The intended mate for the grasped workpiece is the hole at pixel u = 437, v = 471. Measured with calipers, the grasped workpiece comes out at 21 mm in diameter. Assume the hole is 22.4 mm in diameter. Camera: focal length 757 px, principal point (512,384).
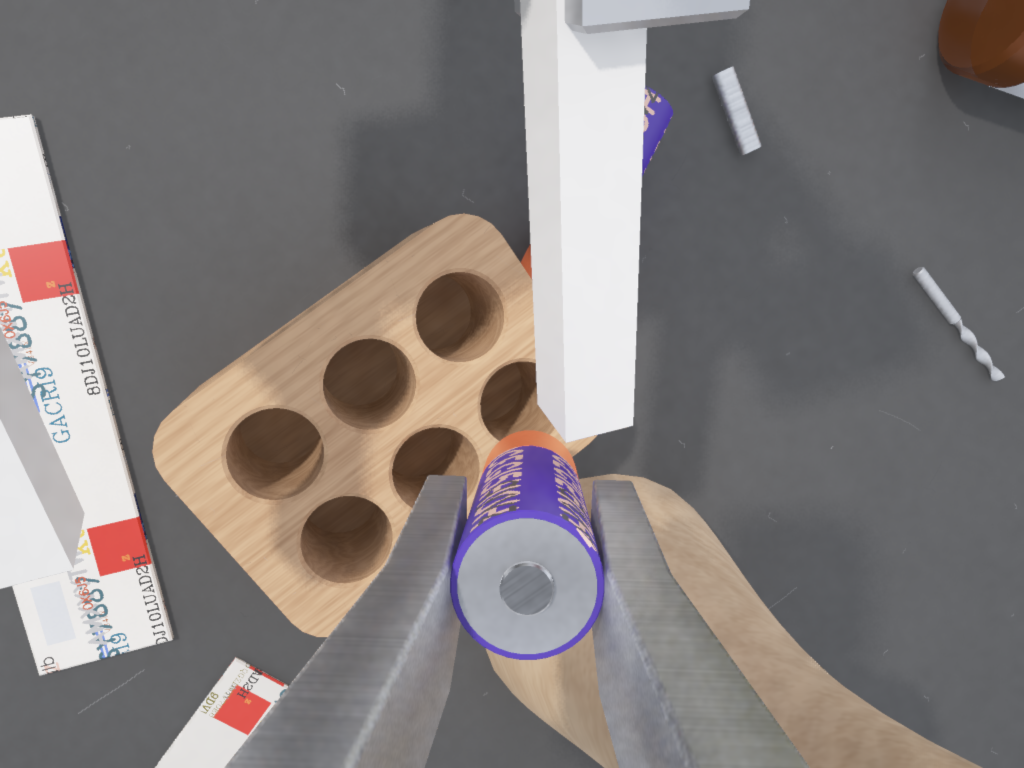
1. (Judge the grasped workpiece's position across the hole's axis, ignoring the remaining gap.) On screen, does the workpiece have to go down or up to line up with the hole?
Down

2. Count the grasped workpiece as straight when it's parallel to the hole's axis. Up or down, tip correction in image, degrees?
Up 2°

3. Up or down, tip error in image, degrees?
Down 2°

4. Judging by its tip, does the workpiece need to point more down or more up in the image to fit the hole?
up

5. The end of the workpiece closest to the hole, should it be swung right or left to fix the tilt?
It should be swung left.

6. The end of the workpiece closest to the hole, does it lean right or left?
It leans right.

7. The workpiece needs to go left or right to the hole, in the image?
Left
